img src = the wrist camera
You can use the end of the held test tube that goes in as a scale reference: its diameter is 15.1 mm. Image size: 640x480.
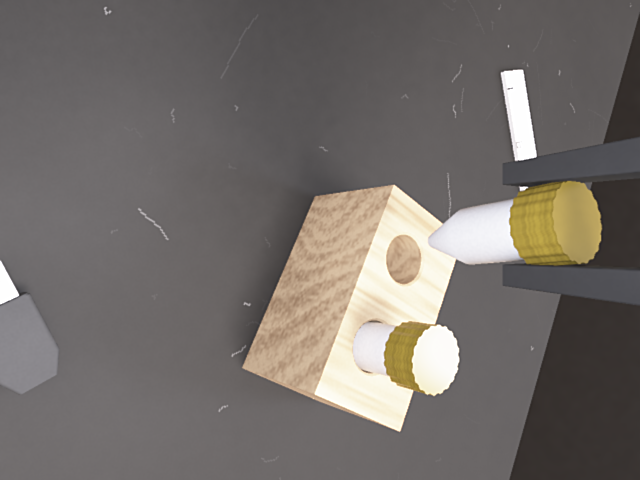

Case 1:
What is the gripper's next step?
Swing the held test tube's back end 5 degrees toward the bottom of the picture and 3 degrees further from the camera, pivoting on its leading end. Shift the held test tube 5.5 mm toward the bottom of the picture and 8.5 mm further from the camera. Then guide it straight in.
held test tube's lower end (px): (432, 241)
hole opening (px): (405, 259)
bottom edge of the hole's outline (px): (405, 284)
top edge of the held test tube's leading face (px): (431, 234)
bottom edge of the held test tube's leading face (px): (432, 247)
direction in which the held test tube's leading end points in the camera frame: [-0.55, 0.10, 0.83]
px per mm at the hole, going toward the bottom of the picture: 3.1
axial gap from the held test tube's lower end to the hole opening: 18.9 mm
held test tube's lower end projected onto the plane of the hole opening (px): (386, 242)
